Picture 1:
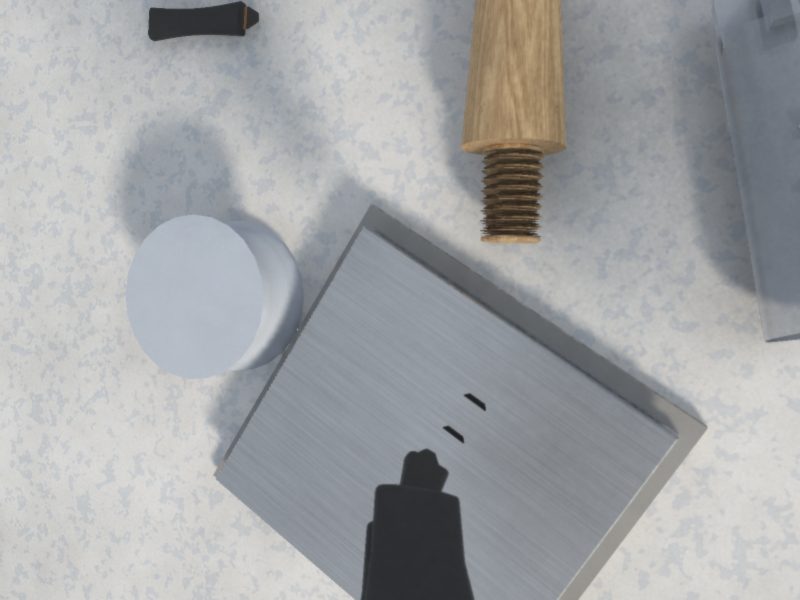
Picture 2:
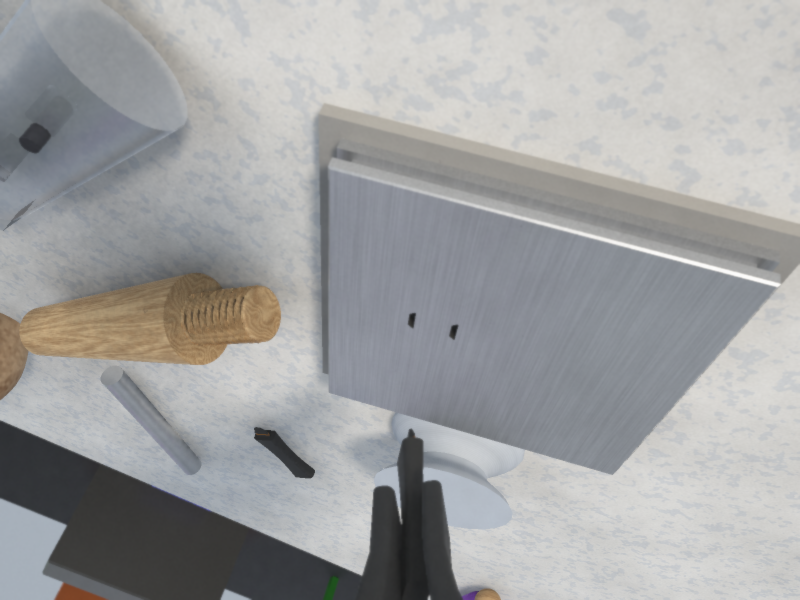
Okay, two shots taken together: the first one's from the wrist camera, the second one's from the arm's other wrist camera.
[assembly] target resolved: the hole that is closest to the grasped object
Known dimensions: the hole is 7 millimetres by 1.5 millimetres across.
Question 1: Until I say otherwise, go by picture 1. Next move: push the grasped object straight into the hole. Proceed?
Not yet. Tilt the grasped object's tail end 7.0° to the left and 22.2° toward the top of the picture, pivoting on its tip. Turn it 2.0° anticlockwise, as seen from its tail end. Move the grasped object 3 mm to the left and 2 mm toward the bottom of the picture. Then guide it straight in.
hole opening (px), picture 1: [454, 433]
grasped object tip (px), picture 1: [430, 451]
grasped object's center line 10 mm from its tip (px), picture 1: [422, 478]
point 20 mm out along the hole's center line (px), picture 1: [431, 449]
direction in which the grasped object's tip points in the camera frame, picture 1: [0.20, -0.40, 0.89]
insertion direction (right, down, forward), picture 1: [0.35, -0.03, 0.94]
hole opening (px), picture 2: [453, 331]
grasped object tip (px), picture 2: [409, 432]
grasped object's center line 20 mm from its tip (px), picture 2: [412, 507]
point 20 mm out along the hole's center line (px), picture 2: [433, 400]
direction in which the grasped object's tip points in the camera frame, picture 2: [-0.02, -0.61, 0.79]
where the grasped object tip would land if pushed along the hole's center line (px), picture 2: [441, 324]
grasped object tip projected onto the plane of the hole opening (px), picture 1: [465, 427]
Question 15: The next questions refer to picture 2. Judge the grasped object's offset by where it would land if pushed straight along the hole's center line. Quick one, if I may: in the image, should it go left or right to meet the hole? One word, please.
right
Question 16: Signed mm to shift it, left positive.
-3 mm
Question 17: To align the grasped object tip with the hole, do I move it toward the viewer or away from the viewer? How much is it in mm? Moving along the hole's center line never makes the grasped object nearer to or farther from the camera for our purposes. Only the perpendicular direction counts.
2 mm away
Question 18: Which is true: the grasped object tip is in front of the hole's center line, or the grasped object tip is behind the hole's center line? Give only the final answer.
in front
